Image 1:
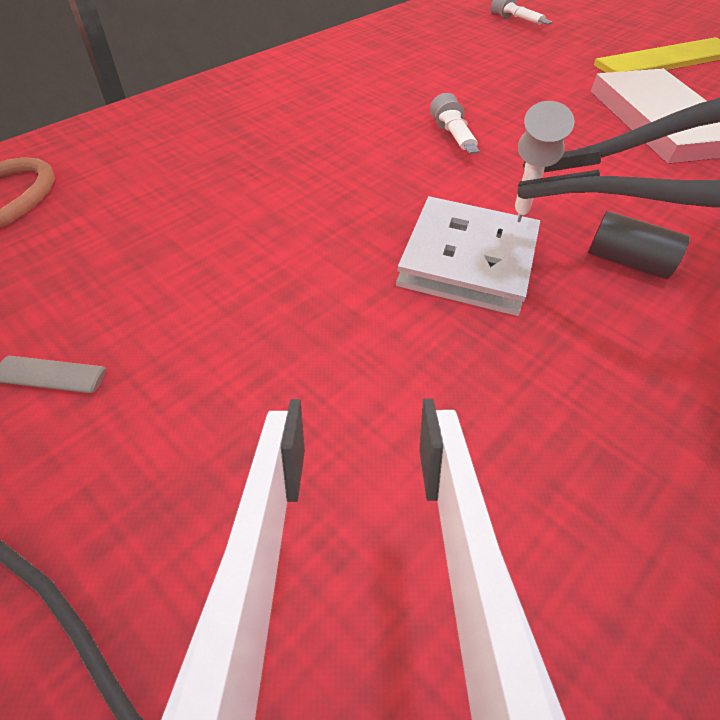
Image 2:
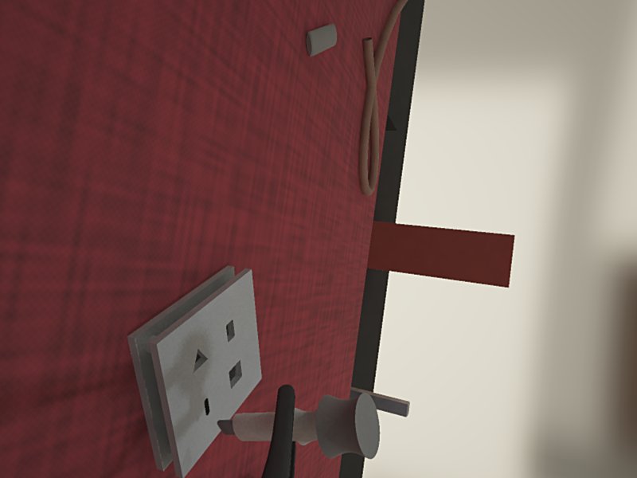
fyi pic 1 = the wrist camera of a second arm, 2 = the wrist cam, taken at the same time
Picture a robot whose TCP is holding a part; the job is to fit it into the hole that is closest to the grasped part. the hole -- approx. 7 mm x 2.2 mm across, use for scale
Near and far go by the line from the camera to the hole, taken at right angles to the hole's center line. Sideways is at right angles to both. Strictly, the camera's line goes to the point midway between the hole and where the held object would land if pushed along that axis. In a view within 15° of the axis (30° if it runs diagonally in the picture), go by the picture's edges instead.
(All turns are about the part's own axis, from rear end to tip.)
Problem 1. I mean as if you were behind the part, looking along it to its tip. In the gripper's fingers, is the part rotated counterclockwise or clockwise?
counterclockwise
